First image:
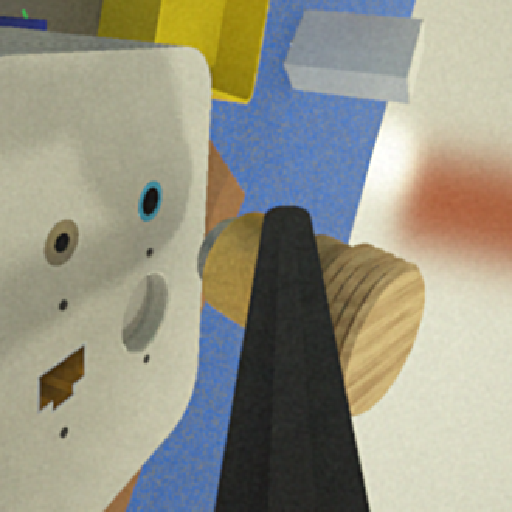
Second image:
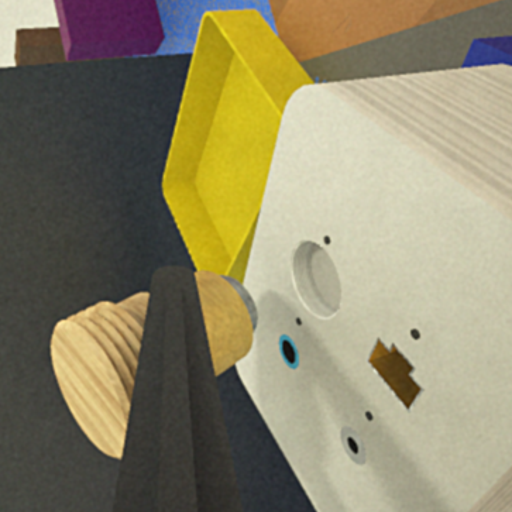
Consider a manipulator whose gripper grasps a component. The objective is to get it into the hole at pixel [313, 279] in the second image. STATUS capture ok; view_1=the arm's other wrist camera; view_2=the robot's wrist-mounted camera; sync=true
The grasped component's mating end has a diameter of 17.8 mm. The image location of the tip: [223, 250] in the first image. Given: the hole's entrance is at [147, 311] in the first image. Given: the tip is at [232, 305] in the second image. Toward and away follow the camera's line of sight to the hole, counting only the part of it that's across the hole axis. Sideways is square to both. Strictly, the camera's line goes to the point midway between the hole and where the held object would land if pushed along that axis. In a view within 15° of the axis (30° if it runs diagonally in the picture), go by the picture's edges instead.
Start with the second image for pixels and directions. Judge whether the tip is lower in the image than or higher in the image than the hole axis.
Lower

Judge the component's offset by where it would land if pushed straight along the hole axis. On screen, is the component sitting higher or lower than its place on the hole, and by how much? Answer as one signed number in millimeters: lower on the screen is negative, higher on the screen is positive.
-1.1 mm
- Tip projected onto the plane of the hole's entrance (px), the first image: [172, 238]
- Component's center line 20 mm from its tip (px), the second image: [176, 338]
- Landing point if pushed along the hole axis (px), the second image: [278, 293]
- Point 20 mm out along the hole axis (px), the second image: [241, 298]

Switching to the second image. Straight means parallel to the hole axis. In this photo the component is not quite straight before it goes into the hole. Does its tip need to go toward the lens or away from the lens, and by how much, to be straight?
Toward the lens, 14°
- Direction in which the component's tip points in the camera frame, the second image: [0.76, -0.29, 0.59]
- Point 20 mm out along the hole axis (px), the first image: [221, 334]
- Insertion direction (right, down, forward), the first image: [-0.92, -0.15, 0.35]
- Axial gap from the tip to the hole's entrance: 14.2 mm

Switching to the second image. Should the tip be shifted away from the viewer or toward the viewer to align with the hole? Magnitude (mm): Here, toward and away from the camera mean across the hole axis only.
18.2 mm toward

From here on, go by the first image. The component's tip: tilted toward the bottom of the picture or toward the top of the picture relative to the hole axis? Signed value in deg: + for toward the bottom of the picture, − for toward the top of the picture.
-12

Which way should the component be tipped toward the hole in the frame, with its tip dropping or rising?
dropping

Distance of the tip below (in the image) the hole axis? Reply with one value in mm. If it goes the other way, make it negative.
-18.2
